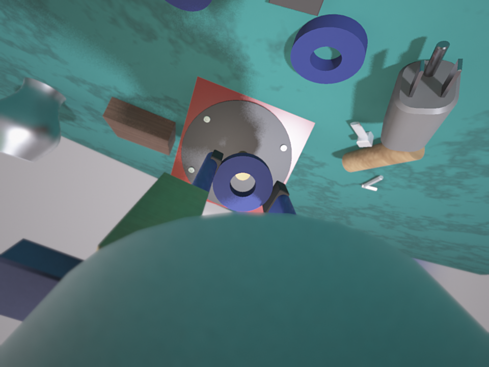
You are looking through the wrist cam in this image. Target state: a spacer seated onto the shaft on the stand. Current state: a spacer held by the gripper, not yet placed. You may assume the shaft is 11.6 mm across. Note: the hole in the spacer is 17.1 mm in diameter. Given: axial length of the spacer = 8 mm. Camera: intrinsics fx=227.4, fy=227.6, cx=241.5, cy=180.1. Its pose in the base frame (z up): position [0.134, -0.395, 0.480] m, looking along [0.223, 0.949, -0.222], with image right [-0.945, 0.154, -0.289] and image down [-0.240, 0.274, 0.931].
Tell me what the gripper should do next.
It's lined up and straight, so slide it straight on.
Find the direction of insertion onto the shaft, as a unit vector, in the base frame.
[0.30, 0.77, -0.56]
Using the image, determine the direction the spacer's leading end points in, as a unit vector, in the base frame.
[0.30, 0.77, -0.56]
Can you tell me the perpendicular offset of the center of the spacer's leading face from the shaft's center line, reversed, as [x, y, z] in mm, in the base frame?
[-0.3, 0.9, 1.0]
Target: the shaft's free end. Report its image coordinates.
(242,173)
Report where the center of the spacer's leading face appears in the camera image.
(242,180)
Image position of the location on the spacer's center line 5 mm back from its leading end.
(242,183)
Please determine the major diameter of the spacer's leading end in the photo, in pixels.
57
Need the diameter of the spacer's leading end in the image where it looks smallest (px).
53
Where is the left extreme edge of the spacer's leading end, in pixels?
(214,180)
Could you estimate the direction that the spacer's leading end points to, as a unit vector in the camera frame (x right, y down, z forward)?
[0.00, -0.38, 0.92]
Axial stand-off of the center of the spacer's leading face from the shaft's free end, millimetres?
18 mm
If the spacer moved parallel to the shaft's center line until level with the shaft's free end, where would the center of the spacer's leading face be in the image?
(242,171)
